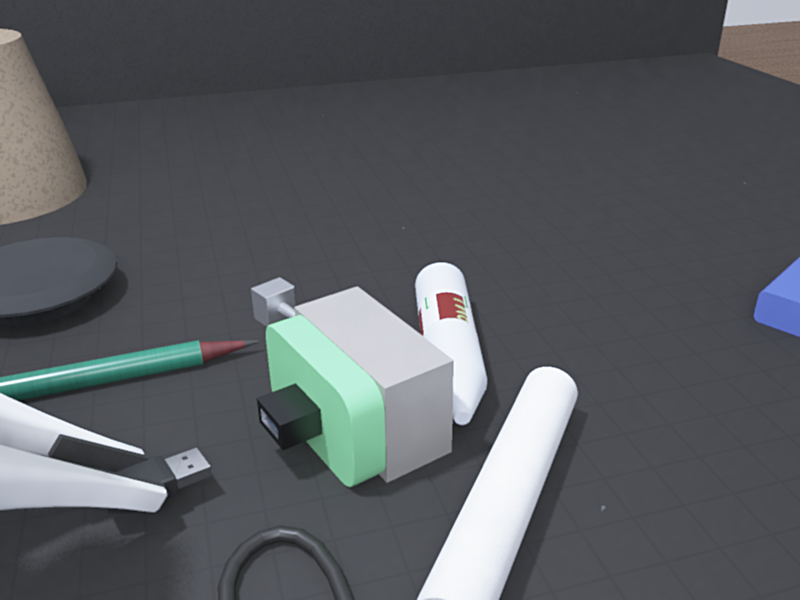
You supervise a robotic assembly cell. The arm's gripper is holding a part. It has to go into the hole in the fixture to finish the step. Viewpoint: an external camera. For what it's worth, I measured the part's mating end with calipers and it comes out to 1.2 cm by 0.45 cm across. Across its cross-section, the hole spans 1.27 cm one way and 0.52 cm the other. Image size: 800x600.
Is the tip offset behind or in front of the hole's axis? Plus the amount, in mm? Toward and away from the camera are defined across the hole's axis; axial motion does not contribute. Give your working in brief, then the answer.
Tip at (204, 461), hole at (269, 423)
Gap along the axis ≈ 23.2 mm
Pushed straight in, it lands at (266, 436)
Its miss has a component of 7.6 px away from the viewer
Scale that way ≈ 0.83 px/mm
Offset = 7.6 / 0.83 = 9.2 mm
Answer: Behind, 9.2 mm
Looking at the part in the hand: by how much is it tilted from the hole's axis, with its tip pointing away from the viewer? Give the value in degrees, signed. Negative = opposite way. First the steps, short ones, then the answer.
If it were straight, the part would be seen about 78° from end-on
It's seen about 76° from end-on
Its back end leans 78 - 76 = 2° toward the viewer, so its tip points away from the viewer
Answer: +2
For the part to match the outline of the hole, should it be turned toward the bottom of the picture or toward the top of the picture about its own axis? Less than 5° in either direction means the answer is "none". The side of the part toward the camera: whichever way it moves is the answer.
none
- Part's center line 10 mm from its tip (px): (176, 472)
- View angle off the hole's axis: 73°
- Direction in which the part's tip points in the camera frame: [0.82, -0.25, 0.51]
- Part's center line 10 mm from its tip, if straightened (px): (176, 473)
